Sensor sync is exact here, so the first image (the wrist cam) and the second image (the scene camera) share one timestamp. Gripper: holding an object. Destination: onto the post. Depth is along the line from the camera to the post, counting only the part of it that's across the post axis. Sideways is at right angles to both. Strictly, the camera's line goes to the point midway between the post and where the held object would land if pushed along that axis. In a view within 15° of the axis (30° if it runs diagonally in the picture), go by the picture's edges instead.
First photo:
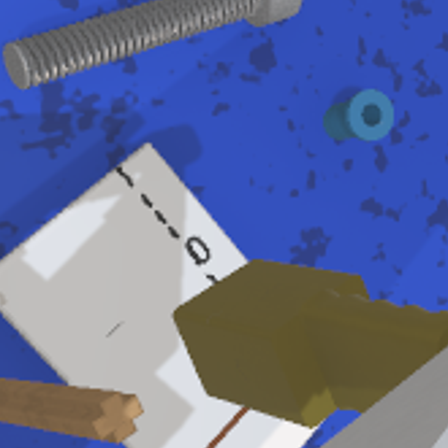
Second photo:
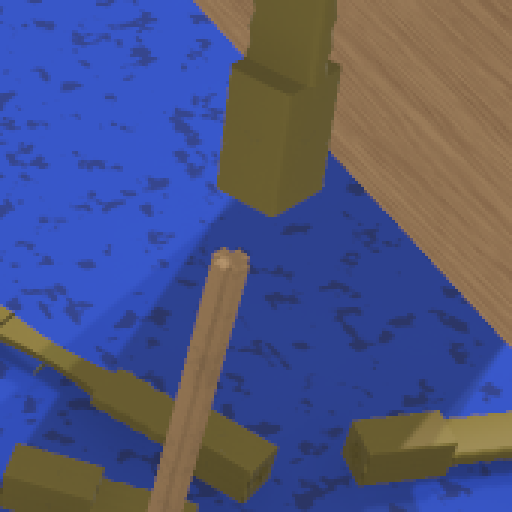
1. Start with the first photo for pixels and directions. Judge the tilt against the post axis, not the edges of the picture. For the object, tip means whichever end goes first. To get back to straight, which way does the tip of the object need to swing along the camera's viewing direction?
Away from the camera
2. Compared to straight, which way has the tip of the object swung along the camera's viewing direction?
Toward the camera
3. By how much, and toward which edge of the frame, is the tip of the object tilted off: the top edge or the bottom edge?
6° toward the top edge
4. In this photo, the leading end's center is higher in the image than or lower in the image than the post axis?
higher
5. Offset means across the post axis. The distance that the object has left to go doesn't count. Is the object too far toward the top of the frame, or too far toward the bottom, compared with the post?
Too far toward the top
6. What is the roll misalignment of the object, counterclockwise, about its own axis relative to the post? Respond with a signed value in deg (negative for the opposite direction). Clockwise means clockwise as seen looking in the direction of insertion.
2
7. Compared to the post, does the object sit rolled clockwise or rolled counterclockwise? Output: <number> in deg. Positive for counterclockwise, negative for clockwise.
2
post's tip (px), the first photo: (120, 417)
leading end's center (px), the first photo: (232, 325)
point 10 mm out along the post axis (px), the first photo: (153, 422)
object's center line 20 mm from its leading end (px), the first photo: (331, 348)
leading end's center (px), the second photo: (268, 189)
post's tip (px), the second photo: (231, 258)
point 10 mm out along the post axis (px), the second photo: (244, 209)
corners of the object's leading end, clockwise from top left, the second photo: (213, 188), (265, 159), (324, 189), (272, 219)
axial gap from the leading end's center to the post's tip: 23.3 mm
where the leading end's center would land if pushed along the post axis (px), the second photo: (237, 305)
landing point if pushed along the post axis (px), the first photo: (148, 324)
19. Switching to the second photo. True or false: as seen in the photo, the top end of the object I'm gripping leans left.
True
